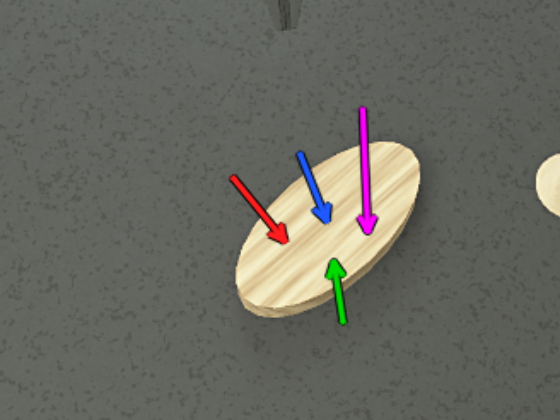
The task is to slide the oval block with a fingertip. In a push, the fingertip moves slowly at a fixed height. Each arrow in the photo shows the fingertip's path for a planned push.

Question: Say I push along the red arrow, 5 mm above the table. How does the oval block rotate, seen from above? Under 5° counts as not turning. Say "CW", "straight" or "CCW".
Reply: CCW
